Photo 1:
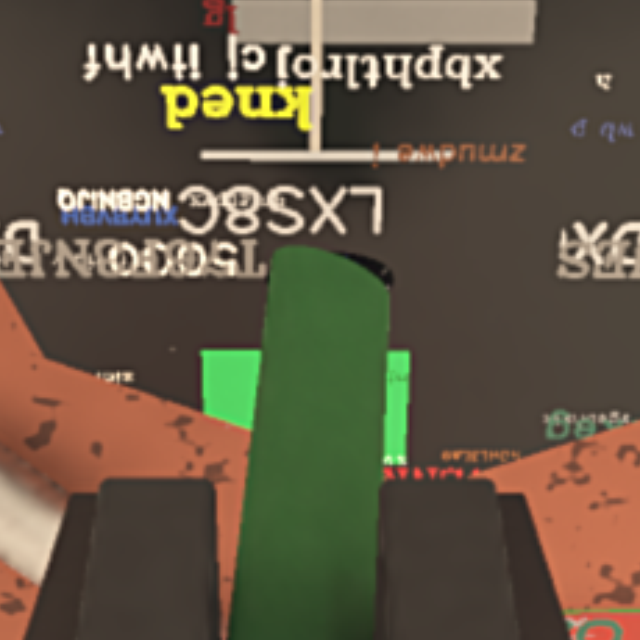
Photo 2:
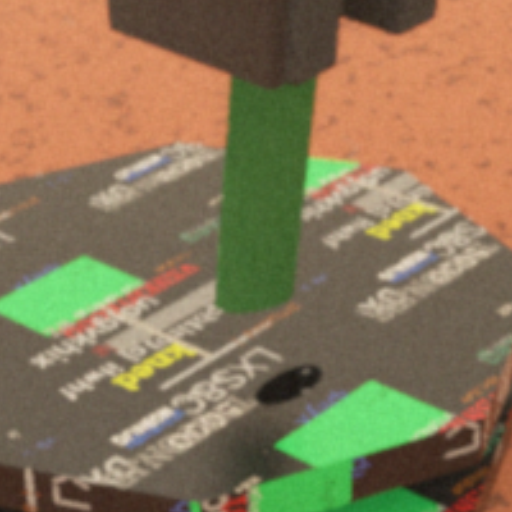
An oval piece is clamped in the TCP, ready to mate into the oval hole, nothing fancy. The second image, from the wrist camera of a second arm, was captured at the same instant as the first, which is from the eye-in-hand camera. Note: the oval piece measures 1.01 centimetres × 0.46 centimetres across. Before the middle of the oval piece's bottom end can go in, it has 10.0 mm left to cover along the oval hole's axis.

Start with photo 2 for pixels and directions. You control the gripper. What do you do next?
Swing the oval piece's tail end 4 deg left and 8 deg farther from the camera, pivoting on its tip. Roll it 27 deg counterclockwise, as seen from its tail end. Shift the oval piece 0.43 cm right and 0.36 cm closer to the camera. Then push it straight in.
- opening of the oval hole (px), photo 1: (330, 279)
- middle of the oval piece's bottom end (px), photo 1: (331, 279)
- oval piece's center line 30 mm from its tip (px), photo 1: (309, 561)
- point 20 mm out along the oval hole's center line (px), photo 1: (333, 409)
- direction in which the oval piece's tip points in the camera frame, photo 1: [0.06, -0.66, 0.75]
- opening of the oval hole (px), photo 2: (289, 384)
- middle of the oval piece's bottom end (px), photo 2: (254, 299)
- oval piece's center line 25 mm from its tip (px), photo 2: (270, 116)
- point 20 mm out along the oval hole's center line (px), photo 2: (291, 237)
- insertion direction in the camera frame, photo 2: [0.06, 0.78, 0.62]
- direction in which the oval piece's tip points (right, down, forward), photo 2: [0.00, 0.68, 0.73]
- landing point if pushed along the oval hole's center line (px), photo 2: (254, 369)
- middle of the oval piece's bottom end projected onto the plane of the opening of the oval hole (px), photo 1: (329, 221)
